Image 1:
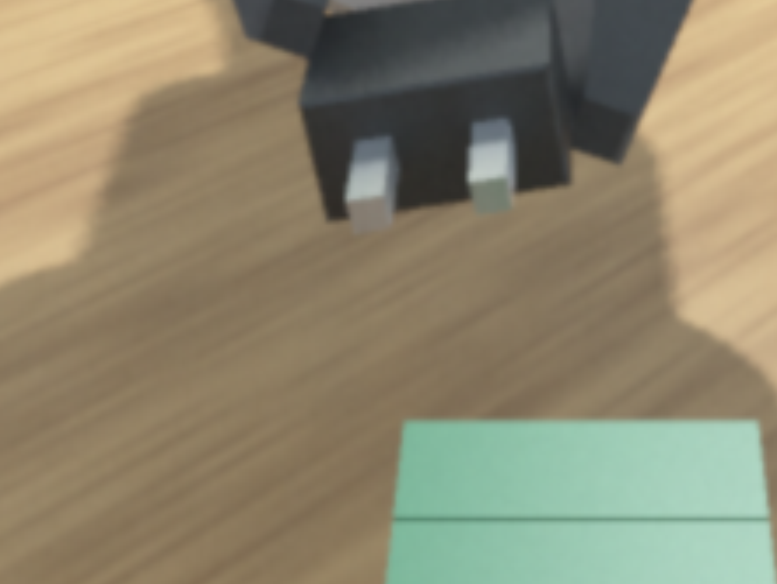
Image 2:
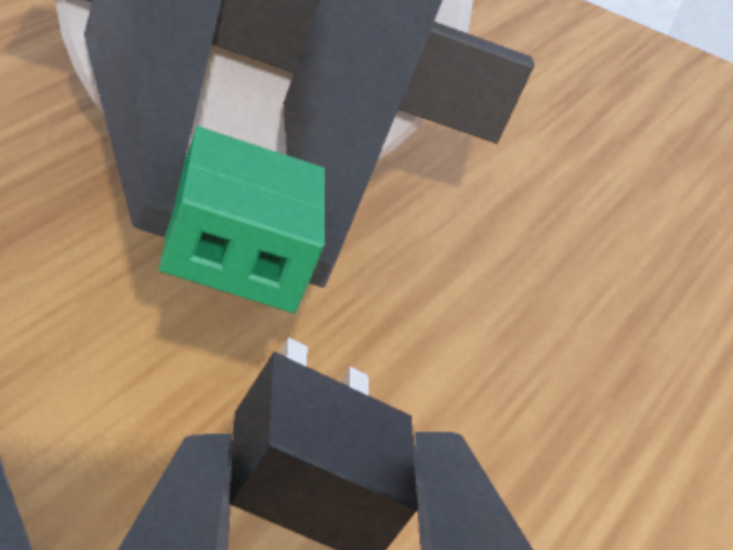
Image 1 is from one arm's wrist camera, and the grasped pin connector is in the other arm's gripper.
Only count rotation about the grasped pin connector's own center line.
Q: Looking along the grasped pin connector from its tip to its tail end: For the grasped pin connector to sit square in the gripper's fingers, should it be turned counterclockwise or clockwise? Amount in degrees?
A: 30° clockwise
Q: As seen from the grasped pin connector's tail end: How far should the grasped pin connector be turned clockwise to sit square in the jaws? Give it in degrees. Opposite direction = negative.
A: -30
